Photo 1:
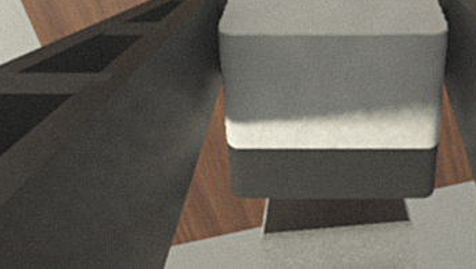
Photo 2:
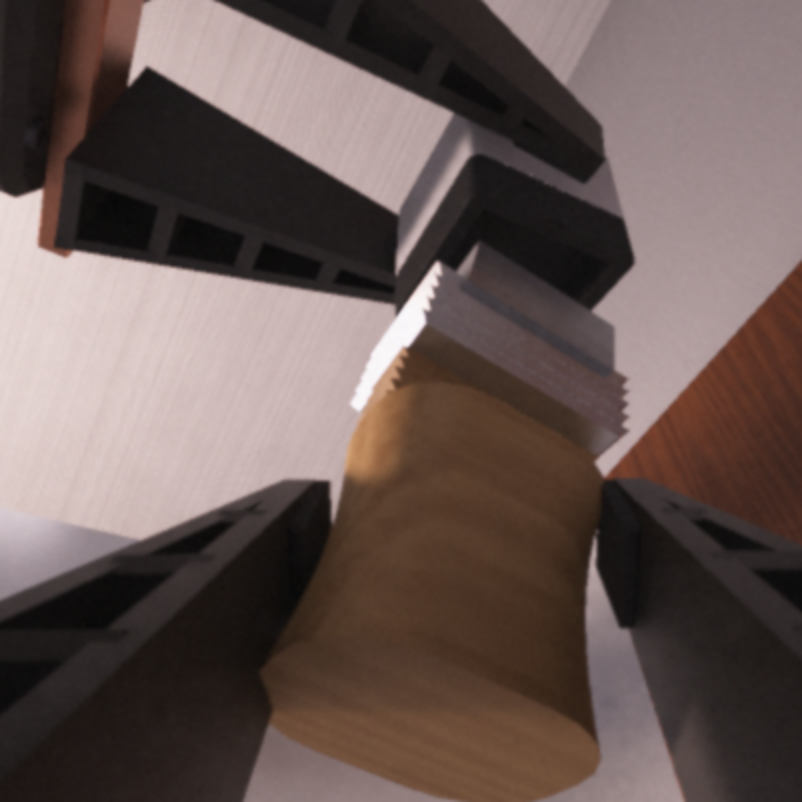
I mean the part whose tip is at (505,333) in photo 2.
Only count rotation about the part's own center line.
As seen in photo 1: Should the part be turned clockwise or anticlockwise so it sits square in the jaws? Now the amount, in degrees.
Clockwise, 31 degrees
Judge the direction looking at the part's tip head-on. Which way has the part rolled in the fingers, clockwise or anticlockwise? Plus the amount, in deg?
Anticlockwise, 31 degrees
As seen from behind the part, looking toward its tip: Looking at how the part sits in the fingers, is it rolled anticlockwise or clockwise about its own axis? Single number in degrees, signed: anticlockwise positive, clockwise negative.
-31
